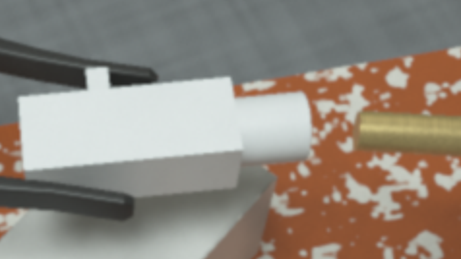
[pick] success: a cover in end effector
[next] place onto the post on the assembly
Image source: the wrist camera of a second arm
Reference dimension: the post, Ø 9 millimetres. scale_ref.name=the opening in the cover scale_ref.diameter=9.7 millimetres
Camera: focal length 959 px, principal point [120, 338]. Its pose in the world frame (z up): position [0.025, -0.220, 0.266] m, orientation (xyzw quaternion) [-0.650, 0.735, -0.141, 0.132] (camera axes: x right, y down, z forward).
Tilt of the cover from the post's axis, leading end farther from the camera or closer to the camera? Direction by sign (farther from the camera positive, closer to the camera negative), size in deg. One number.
6
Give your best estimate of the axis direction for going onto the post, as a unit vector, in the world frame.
[-0.19, -0.98, 0.00]
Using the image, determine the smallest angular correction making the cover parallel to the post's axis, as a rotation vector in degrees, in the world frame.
[0, 0, -10]
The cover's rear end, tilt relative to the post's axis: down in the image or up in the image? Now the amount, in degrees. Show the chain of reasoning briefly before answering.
Leading end at [303, 126]
50 mm back along its center line: [88, 147]
If it were straight, that would be at [88, 114]
The difference has a component of 32.1 px down in the image
At about 4.41 px/mm, that's 32.1 / 4.41 = 7.3 mm
Its rear end leans asin(7.3 / 50) = 8° that way, so its leading end points up in the image
Answer: 8° down
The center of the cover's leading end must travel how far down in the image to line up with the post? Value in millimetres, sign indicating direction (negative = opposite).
0.3
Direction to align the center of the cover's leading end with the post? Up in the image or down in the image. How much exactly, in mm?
0.3 mm down
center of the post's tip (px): [356, 130]
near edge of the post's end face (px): [360, 131]
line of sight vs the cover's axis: 77°
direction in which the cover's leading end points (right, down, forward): [0.99, -0.10, 0.02]
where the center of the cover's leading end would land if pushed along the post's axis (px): [354, 129]
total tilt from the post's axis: 10°
